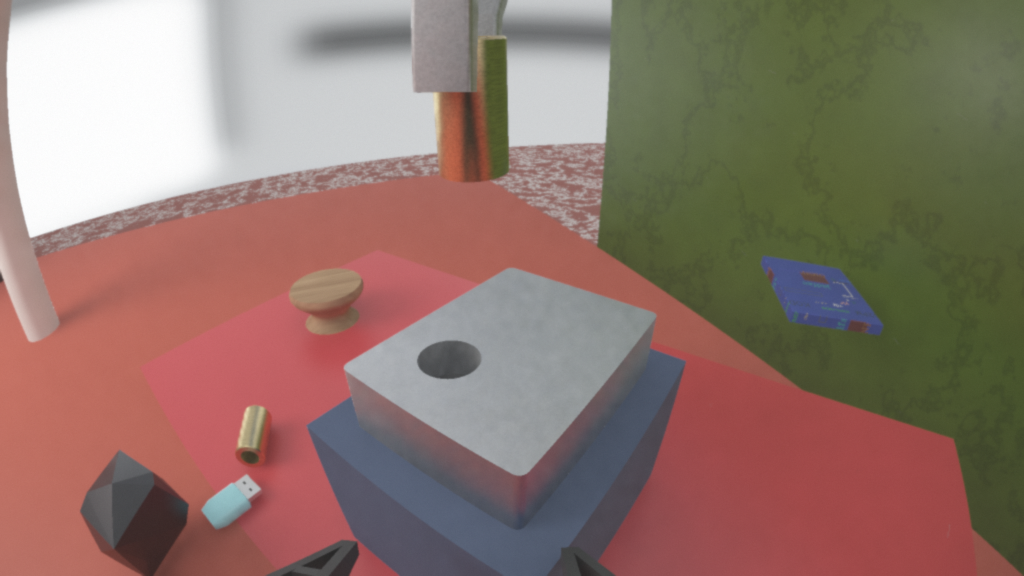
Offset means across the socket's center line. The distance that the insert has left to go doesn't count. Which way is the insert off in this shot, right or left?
It's off to the right.
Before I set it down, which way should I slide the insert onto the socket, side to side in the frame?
Left
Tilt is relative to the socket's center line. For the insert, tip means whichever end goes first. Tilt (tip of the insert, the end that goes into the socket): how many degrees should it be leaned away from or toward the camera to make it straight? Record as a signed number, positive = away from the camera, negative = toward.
-6°
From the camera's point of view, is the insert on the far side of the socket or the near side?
The near side
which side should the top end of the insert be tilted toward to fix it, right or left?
right
